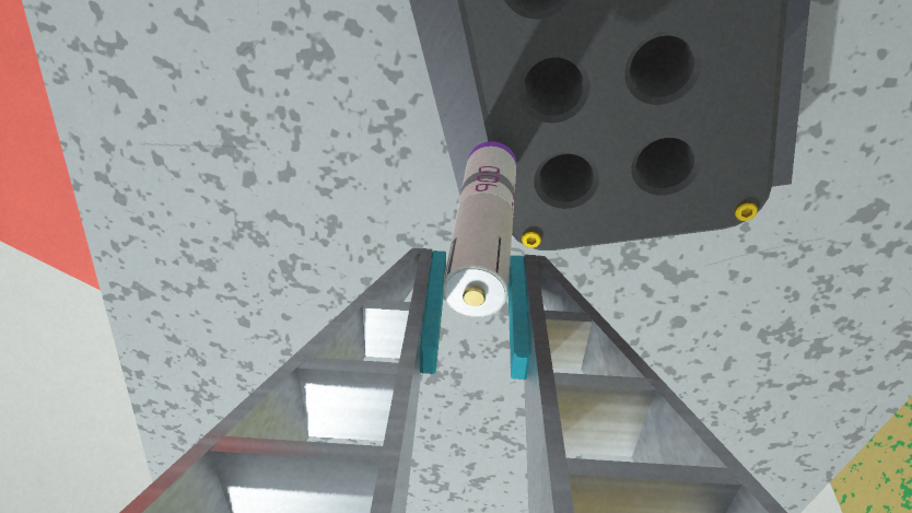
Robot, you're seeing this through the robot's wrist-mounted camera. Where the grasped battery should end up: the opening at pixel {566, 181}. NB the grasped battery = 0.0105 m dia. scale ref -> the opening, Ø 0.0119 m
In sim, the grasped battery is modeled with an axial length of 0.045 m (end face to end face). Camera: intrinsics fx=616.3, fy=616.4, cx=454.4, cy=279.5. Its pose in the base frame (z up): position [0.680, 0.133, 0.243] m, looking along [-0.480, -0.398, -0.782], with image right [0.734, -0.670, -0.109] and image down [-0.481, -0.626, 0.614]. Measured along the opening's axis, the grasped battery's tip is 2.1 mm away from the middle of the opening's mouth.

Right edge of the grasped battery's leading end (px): x=515, y=163
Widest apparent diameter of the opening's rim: 55 px
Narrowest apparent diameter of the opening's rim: 48 px
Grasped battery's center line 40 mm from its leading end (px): x=476, y=277
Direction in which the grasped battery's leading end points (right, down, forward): [0.11, -0.61, 0.78]
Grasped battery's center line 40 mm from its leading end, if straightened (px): x=476, y=277
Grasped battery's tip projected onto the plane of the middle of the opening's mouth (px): x=492, y=158

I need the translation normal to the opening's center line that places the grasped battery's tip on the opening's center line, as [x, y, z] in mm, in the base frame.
[9.1, -14.2, 0.0]

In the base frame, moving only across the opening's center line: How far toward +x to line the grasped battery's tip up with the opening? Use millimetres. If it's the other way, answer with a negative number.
9.1

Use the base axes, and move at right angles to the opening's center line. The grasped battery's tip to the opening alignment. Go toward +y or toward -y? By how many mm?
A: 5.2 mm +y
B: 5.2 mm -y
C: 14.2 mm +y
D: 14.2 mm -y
D

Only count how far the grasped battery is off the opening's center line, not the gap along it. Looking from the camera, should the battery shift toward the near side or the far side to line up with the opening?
Far side

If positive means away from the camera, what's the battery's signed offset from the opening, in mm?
-5.2 mm

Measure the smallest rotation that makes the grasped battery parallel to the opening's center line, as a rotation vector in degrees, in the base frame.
[0, 0, 0]
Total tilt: 0 deg
